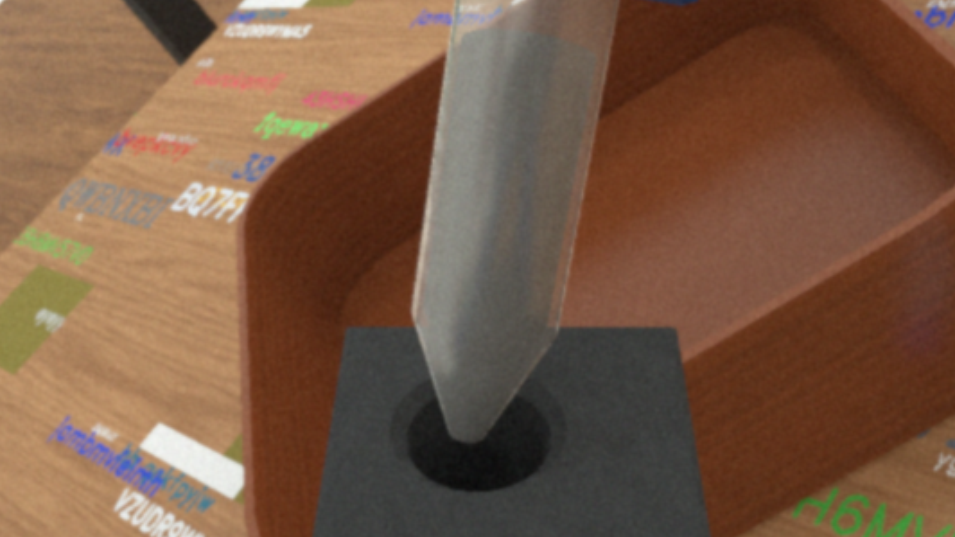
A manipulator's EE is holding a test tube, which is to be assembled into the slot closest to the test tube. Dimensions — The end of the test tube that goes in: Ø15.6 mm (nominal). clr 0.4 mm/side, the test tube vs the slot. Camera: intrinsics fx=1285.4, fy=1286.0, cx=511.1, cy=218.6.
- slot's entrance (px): (478, 426)
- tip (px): (466, 432)
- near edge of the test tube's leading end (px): (467, 442)
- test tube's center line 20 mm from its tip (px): (493, 269)
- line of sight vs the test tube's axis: 59°
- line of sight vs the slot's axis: 46°
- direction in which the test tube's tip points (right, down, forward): [-0.15, 0.92, 0.37]
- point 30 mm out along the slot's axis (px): (473, 205)

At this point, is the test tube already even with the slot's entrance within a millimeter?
yes
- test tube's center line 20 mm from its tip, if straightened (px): (462, 290)
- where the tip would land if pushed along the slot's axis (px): (466, 437)

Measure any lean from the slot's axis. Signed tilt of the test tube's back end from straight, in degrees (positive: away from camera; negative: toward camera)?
+13°

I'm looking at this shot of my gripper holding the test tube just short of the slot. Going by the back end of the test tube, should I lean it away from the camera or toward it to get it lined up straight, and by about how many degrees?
Toward the camera, 13°

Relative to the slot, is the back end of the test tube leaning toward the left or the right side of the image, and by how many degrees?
Toward the right side, 9 degrees

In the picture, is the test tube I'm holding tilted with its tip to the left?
Yes

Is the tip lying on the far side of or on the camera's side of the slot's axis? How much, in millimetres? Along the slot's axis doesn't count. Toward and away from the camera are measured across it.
1.6 mm to the camera's side

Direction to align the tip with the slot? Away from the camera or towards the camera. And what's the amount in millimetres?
1.6 mm away
